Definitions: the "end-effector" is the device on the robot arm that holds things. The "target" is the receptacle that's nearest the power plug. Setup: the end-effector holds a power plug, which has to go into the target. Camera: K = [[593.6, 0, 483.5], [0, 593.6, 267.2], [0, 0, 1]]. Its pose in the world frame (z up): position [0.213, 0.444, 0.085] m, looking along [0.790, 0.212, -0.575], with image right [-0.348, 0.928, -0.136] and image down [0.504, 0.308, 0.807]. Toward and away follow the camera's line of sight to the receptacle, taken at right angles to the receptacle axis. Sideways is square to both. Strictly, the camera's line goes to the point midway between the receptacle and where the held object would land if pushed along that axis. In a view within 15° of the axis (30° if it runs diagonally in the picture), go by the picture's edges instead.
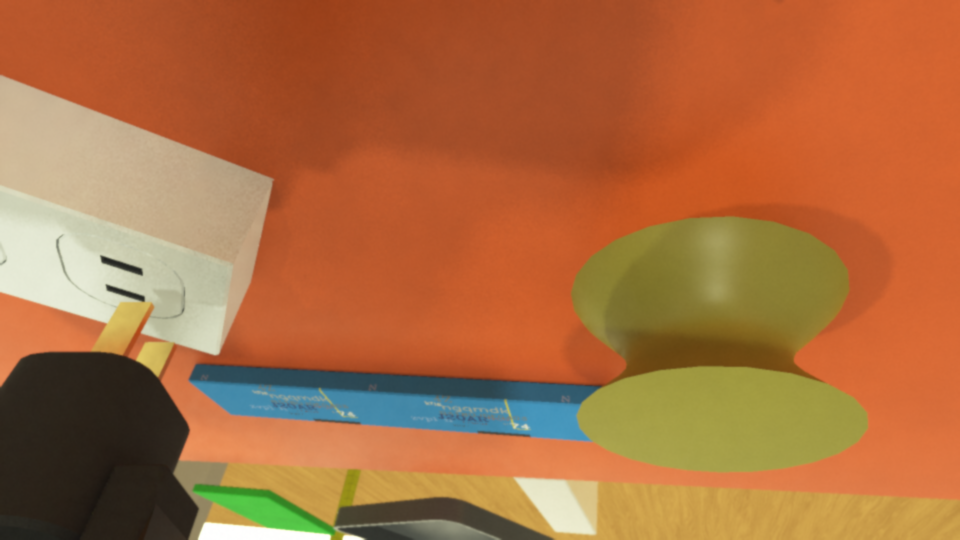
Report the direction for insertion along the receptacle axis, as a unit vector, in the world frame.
[0.00, 0.00, -1.00]
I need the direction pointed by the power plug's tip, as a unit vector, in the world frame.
[0.22, -0.06, -0.97]
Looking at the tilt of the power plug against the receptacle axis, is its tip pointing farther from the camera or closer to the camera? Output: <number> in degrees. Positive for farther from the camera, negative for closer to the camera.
13
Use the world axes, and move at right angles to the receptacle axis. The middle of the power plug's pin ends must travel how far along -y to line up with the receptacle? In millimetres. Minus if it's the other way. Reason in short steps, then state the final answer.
Move right ≈ -8.5 mm, along [0.29, 0.96, 0.00]
Move farther from the camera ≈ 3.9 mm, along [0.96, -0.29, 0.00]
y: -8.5 × 0.96 + 3.9 × -0.29 = -9.3 mm
Answer: 9.3
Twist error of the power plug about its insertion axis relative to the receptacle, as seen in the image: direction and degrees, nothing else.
counterclockwise 25°
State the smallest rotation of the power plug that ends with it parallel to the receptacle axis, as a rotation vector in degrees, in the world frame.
[4, 13, 0]
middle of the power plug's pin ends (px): x=150, y=324
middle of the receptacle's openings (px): x=123, y=280
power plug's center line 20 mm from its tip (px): x=106, y=406
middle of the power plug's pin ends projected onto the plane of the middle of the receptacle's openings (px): x=168, y=290
